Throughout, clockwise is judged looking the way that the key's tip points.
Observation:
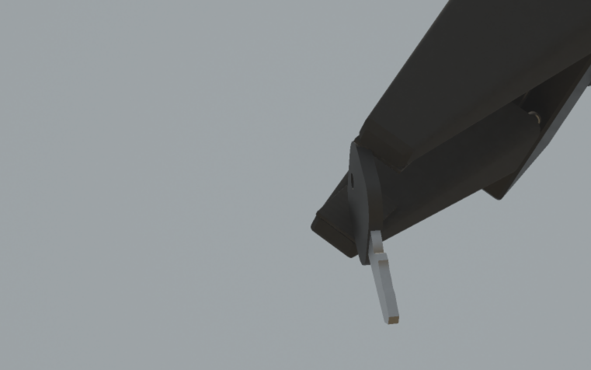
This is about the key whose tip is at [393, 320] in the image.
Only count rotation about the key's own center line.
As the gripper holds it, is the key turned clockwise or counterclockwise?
clockwise
